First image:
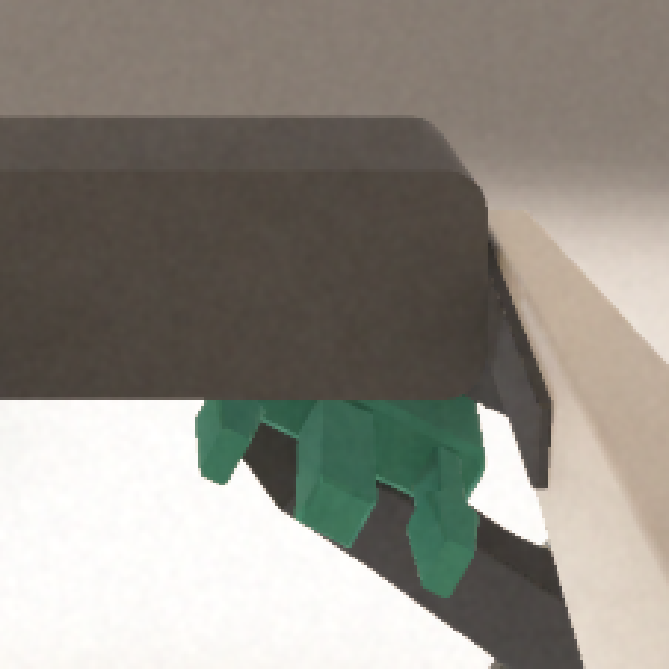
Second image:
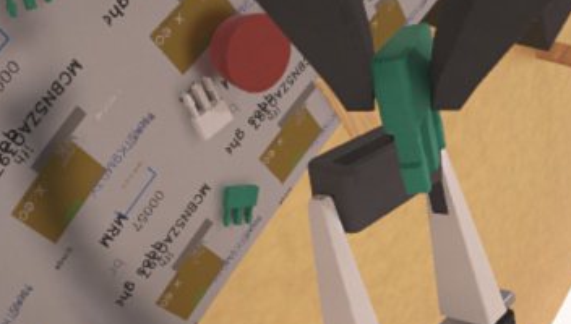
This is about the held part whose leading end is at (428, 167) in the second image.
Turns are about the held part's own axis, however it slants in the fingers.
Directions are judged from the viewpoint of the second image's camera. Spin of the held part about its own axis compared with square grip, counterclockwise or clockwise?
Clockwise
